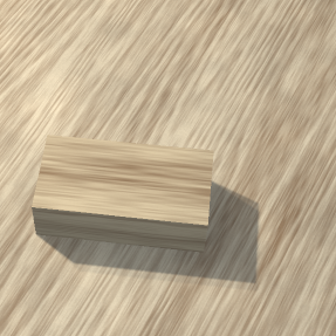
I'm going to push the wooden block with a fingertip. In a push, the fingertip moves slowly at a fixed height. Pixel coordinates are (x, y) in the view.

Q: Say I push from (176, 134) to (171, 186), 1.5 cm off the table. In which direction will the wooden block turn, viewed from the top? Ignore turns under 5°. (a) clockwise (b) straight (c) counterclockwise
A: a
